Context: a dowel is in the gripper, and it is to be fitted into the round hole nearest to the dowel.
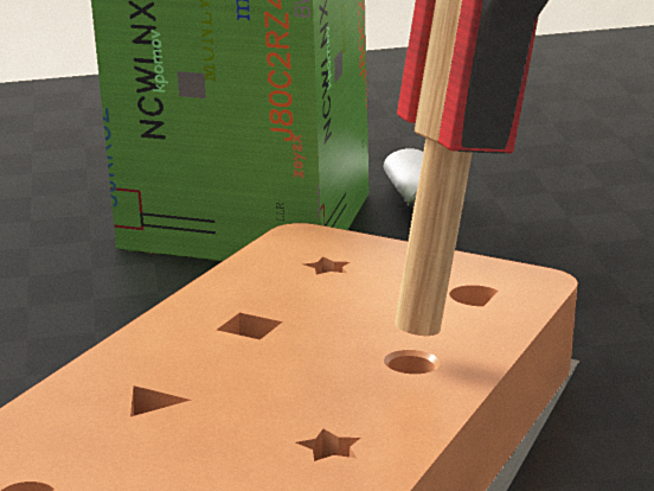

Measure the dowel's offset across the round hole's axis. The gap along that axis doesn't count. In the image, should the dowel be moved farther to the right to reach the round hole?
No
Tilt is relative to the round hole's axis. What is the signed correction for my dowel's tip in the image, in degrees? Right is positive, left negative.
6.6°
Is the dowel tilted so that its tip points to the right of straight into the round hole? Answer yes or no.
no
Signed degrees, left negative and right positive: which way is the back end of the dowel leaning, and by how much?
+6.6°
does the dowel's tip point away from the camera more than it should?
no
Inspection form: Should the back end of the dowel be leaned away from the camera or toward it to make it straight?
The back end should be leaned 2.9° toward the camera.
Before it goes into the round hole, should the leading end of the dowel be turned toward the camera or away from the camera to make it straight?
away
